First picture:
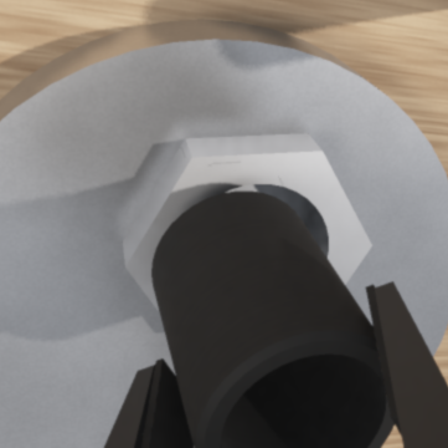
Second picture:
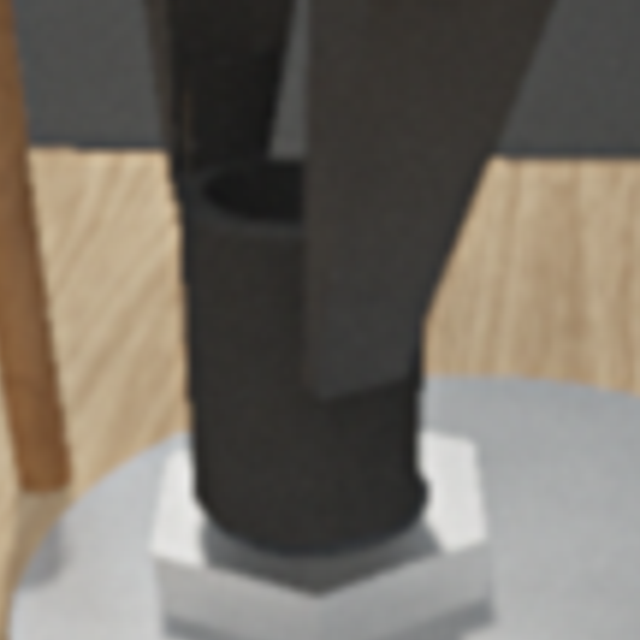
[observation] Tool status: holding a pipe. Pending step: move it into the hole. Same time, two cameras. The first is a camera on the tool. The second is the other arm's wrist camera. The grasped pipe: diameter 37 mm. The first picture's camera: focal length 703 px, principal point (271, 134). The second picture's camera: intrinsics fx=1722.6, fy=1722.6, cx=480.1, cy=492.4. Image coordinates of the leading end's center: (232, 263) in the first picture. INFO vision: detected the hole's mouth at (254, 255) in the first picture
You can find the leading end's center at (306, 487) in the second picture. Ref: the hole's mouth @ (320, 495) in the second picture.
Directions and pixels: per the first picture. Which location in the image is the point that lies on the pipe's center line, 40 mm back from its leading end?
(288, 387)
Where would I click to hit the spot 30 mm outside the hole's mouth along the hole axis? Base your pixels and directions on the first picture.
(287, 332)
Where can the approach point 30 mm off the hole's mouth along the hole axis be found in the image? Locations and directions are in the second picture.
(309, 329)
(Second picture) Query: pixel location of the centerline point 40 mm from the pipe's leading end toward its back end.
(303, 248)
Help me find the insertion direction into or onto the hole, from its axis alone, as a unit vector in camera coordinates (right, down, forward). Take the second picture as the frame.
[0.01, 0.86, 0.52]
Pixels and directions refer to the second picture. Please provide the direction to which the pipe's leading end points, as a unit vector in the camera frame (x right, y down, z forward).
[-0.03, 0.89, 0.46]
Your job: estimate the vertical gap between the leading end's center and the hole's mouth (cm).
0.5 cm
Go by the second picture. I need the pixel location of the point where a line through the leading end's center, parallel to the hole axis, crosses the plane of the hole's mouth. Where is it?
(308, 515)
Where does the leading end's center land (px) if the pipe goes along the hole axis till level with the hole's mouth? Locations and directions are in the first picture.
(228, 251)
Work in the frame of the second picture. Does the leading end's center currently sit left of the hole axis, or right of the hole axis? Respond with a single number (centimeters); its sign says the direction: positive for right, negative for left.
-0.2
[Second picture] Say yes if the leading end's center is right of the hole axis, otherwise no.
no
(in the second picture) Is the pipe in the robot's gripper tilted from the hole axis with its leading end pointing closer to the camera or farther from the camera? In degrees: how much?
closer, 3 degrees
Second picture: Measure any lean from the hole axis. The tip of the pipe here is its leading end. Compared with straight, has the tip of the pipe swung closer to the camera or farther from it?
closer
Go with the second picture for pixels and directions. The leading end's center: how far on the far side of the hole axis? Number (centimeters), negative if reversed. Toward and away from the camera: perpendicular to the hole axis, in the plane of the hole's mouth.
-0.6
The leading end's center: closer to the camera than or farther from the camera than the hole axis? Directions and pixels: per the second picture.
closer
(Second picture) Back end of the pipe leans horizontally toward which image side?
Right
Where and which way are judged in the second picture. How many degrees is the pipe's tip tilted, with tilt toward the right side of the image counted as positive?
-3°
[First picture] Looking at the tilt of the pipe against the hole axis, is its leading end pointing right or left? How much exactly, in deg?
left, 2 degrees
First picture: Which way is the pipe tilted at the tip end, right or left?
Left
